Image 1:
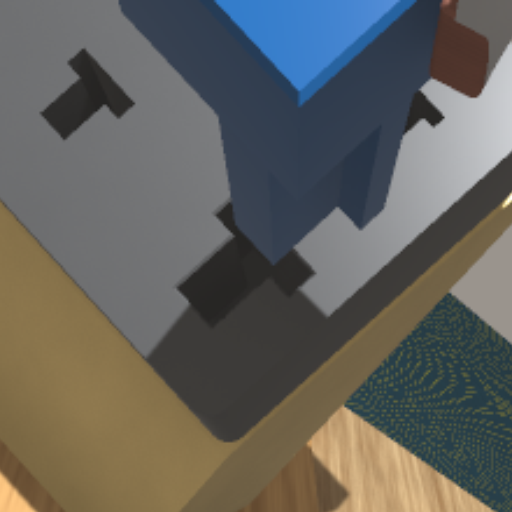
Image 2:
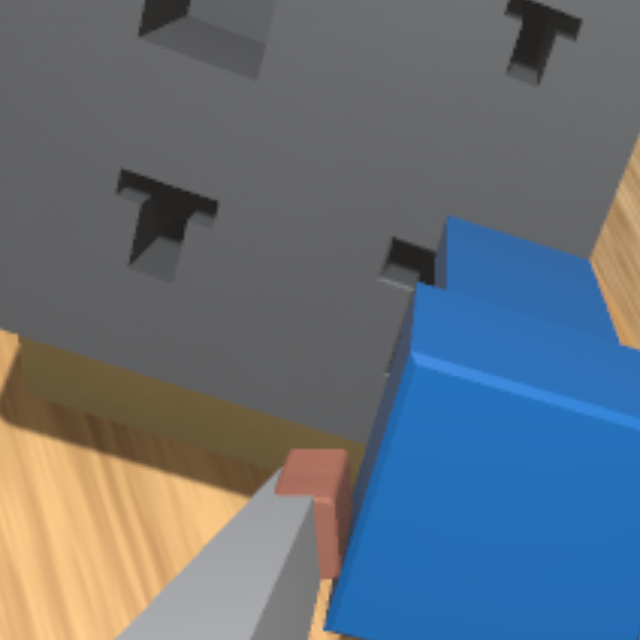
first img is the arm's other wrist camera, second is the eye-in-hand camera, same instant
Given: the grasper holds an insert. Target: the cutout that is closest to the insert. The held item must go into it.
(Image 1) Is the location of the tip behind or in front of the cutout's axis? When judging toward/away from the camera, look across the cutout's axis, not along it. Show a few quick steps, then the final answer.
Image 1: tip at [298, 204], cutout at [235, 269]
Image 2: tip at [496, 306], cutout at [438, 324]
Let g be the gap along the axis, d the offset away from image 1's camera, and s the offset to the right in image 1
s ≈ 18.4 mm
In image 1 it looks 9.3 mm out along the axis: 0.37 g + 0.92 d - 0.1 s = 9.3
In image 2 it looks -5.3 mm out along the axis: 0.35 g - 0.6 d - 0.72 s = -5.3
Solving: g = 25.7 mm, d = 1.8 mm
Final answer: Behind

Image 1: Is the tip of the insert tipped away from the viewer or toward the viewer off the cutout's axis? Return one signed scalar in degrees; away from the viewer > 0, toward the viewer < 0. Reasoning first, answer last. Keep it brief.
If it were straight, the insert would be seen about 25° from end-on
It's seen about 24° from end-on
Its tail end leans 25 - 24 = 1° toward the viewer, so its tip points away from the viewer
Final answer: 1

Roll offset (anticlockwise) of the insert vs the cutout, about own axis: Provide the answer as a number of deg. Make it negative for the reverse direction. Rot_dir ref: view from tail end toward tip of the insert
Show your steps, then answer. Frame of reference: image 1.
Across its tip, its midline runs from [254, 245] to [342, 164]
Matched to the cutout, that would run from [253, 244] to [343, 165]
So it's rolled about 1° anticlockwise
Final answer: 1

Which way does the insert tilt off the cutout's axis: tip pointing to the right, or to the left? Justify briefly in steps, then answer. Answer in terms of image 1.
Tip at [298, 204]
50 mm back along its center line: [301, 74]
If it were straight, that would be at [286, 71]
The difference has a component of 14.1 px to the right
At about 5.87 px/mm, that's 14.1 / 5.87 = 2.4 mm
Its tail end leans asin(2.4 / 50) = 3° that way, so its tip points to the left
Final answer: Left
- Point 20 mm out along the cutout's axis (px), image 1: [225, 238]
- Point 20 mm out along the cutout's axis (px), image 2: [431, 359]
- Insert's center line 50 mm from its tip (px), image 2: [506, 412]
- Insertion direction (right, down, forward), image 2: [0.00, -0.46, 0.89]
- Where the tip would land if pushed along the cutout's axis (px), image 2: [498, 265]
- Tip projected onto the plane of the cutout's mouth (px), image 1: [302, 249]

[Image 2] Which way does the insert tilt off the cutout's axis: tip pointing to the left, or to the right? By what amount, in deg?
Left, 3°

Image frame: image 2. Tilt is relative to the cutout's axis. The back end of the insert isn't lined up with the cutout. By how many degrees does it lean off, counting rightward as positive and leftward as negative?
+3°
